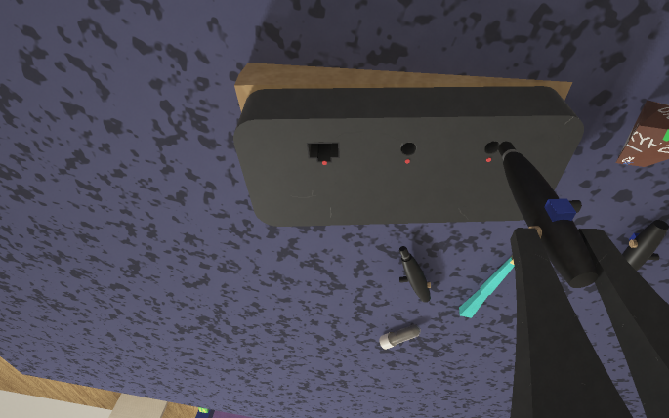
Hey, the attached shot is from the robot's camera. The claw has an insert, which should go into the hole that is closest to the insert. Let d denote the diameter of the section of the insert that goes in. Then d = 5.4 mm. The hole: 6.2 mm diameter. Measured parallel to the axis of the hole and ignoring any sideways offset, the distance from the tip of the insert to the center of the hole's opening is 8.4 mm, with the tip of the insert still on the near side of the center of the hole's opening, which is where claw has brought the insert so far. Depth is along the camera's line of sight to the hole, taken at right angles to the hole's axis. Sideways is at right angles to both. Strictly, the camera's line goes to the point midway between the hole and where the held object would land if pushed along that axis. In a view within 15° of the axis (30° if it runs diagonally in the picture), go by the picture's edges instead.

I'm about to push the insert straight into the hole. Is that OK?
Not yet. Move the insert 4 mm to the left and 6 mm further from the camera. Then slide it straight in.
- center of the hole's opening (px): (492, 147)
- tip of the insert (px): (504, 145)
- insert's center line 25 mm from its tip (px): (529, 188)
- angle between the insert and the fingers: 5°
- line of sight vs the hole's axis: 41°
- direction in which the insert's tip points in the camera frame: [-0.07, -0.71, 0.70]
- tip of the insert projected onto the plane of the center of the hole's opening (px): (497, 133)
